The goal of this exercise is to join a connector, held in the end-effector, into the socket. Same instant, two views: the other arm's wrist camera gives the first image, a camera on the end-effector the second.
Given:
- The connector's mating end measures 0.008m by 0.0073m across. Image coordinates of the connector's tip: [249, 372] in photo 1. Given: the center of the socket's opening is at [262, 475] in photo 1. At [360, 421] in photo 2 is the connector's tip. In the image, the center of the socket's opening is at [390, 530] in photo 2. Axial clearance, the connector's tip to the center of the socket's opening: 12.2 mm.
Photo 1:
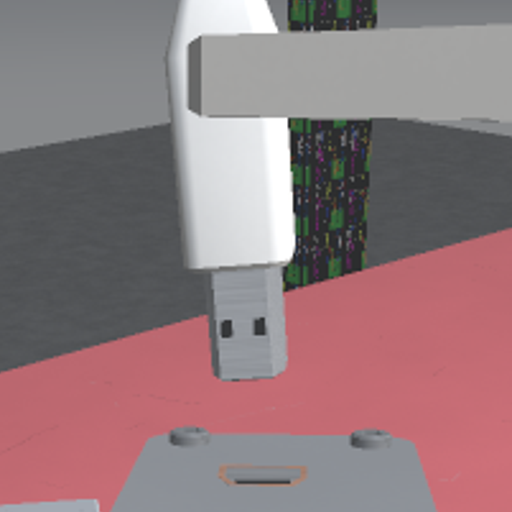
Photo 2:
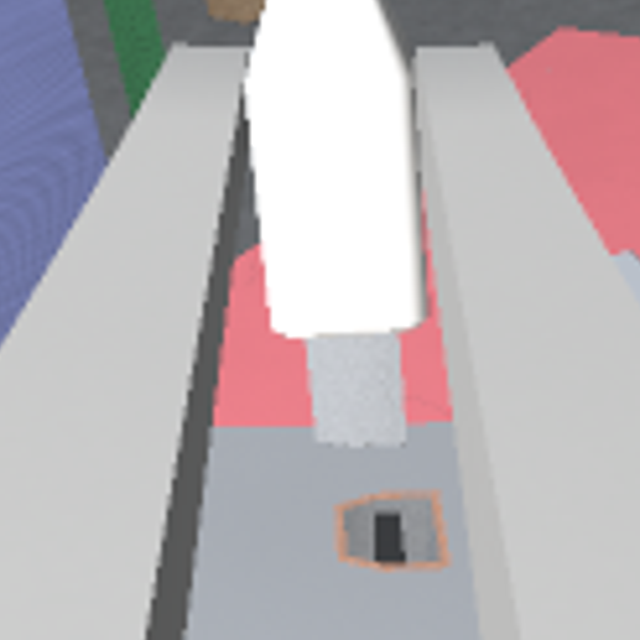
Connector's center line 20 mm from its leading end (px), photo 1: [235, 182]
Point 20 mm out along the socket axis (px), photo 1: [265, 296]
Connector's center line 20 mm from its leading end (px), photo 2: [342, 215]
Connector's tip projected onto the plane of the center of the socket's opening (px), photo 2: [359, 520]
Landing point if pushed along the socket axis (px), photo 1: [248, 480]

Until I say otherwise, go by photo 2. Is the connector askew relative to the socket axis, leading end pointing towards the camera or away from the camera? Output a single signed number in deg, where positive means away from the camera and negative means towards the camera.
-5

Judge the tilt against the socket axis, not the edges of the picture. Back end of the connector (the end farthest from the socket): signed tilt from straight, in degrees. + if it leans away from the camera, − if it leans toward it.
5°

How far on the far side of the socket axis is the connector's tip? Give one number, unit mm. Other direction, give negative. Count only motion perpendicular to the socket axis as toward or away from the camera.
1

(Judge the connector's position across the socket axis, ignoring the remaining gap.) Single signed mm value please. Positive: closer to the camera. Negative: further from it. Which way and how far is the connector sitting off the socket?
-1

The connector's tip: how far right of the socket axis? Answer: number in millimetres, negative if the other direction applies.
-3

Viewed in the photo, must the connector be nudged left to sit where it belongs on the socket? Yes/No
No
